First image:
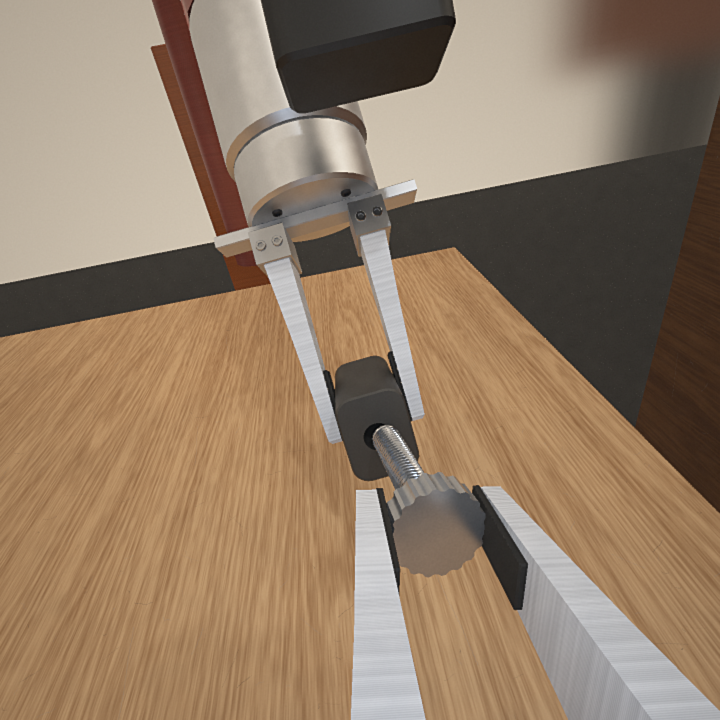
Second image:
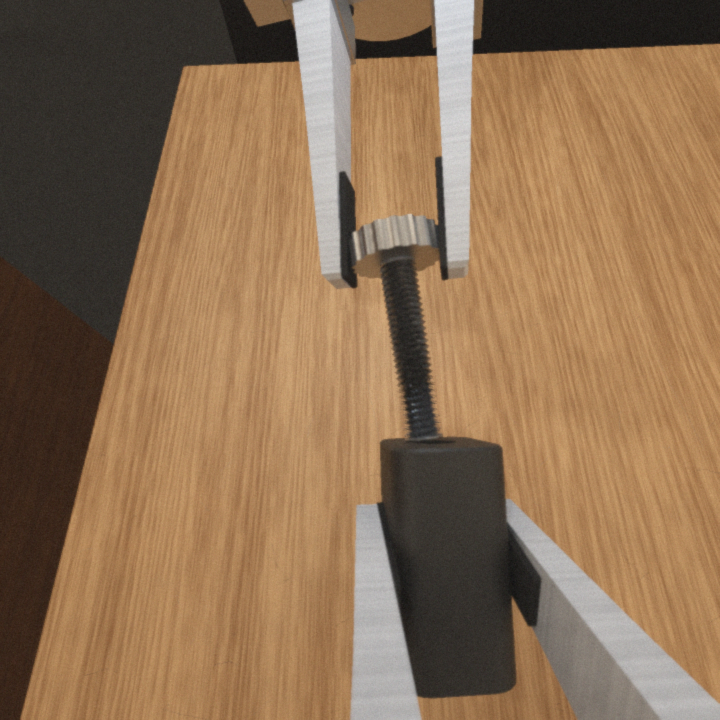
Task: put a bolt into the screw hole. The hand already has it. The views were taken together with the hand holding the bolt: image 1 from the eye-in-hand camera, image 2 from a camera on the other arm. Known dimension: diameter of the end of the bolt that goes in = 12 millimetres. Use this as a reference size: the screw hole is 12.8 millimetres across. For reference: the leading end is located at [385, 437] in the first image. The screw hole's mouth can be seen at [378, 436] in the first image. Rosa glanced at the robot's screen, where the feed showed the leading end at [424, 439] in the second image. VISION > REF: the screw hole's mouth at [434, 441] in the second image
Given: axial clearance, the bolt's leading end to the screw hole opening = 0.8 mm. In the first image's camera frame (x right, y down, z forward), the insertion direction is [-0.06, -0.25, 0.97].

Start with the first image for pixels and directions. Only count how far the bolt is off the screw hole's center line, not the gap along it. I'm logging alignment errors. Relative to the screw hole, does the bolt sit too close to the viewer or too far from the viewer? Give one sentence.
It sits too far from the viewer.

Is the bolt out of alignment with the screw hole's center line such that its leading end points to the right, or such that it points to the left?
left

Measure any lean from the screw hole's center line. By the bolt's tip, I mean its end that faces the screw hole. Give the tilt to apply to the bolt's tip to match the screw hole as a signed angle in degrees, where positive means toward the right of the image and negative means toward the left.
+6°

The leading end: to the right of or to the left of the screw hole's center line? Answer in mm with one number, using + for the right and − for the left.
3.0
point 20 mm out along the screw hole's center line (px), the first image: [383, 458]
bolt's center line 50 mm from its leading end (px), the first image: [422, 504]
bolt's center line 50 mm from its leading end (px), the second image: [399, 280]
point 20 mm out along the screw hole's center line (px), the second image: [431, 375]
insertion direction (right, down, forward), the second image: [0.02, 0.99, -0.11]
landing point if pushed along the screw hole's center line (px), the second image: [424, 441]
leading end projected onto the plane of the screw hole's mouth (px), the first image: [385, 436]
